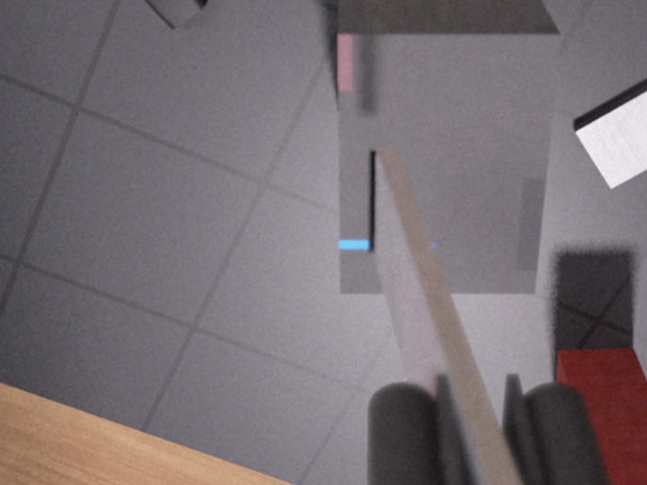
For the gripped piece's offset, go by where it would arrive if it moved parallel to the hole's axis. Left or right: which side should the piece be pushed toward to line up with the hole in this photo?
left
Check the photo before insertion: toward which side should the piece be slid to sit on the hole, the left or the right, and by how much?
The left, 0.7 mm
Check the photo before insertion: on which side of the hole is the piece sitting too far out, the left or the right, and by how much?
The right, 0.7 mm
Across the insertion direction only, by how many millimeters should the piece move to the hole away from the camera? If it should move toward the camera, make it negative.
+11.9 mm
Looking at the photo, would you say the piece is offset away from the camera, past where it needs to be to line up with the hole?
No
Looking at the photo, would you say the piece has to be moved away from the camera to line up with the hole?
Yes
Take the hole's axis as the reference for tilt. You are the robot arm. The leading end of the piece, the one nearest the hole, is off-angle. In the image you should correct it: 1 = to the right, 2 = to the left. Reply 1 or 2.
1
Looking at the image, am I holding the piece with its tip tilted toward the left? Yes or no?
Yes
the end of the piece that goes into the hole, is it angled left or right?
left
